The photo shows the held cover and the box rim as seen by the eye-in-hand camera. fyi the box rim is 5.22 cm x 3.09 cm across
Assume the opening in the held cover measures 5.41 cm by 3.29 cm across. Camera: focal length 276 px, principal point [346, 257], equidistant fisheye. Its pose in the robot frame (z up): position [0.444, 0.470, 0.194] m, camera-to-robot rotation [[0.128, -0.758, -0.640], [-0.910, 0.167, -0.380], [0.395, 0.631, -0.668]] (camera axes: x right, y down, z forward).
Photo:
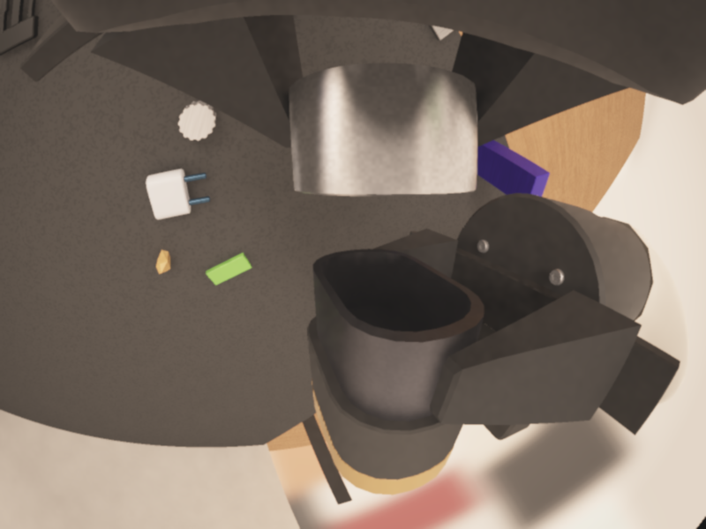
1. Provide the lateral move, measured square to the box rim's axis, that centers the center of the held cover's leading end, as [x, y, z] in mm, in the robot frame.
[2.5, 1.3, 5.7]

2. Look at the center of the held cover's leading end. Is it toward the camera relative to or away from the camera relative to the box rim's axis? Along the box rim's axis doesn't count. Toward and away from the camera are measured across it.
Away

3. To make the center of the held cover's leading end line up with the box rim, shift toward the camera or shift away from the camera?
Toward

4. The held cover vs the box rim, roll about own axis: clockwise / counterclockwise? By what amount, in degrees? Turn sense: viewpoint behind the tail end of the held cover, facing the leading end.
Clockwise, 20°

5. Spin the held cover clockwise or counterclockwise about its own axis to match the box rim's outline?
Counterclockwise

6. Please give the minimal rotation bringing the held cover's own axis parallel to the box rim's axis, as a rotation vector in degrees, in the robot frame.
[-1, 2, -2]

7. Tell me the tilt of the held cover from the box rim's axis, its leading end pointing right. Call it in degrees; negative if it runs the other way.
1

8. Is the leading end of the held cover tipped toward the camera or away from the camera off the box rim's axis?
Away

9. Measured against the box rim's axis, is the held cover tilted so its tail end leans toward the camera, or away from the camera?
Toward

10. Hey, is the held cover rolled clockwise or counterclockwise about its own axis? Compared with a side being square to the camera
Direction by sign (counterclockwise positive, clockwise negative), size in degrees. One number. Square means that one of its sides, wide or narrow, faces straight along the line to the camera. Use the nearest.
5

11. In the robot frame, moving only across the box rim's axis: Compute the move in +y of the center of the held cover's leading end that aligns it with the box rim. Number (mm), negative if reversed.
1.3
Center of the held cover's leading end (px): [379, 179]
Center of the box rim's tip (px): [386, 279]
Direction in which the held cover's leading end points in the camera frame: [0.04, 0.93, 0.35]
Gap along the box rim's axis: 23.3 mm
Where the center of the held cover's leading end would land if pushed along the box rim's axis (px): [378, 270]
